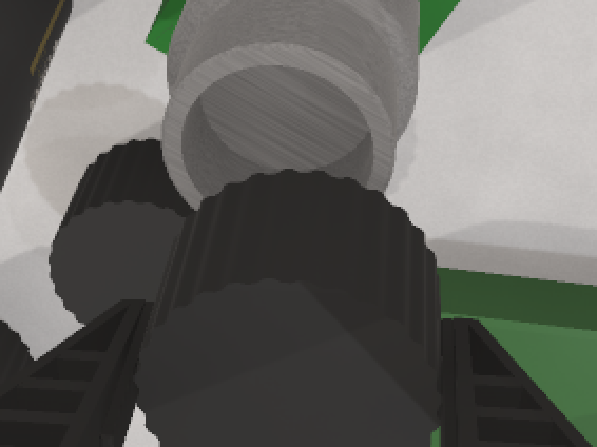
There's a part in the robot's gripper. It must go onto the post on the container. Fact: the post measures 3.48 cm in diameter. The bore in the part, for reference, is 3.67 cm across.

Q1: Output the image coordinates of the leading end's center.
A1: (302, 284)
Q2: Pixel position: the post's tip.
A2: (276, 152)
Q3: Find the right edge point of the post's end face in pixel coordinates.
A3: (388, 171)
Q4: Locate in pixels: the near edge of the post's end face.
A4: (292, 51)
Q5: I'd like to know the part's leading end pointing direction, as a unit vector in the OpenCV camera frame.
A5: [0.10, -0.57, 0.82]
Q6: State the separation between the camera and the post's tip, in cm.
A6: 17.5 cm
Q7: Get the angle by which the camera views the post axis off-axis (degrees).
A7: 32.1 degrees
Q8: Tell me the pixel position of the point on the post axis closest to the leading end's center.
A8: (269, 187)
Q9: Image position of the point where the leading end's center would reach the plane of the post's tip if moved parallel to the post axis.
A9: (307, 246)
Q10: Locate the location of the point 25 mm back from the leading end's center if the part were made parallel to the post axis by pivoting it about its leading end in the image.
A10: (285, 401)
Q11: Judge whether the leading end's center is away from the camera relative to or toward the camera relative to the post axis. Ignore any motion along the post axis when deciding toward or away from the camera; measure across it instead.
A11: Away
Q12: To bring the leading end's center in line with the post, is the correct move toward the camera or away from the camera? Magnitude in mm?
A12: Toward, 16 mm
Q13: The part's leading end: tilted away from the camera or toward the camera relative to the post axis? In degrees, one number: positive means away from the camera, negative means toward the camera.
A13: 0.3
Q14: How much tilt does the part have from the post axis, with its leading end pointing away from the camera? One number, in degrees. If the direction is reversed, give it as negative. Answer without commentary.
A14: 0.3
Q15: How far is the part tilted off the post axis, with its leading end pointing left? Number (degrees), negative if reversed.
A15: 0.2
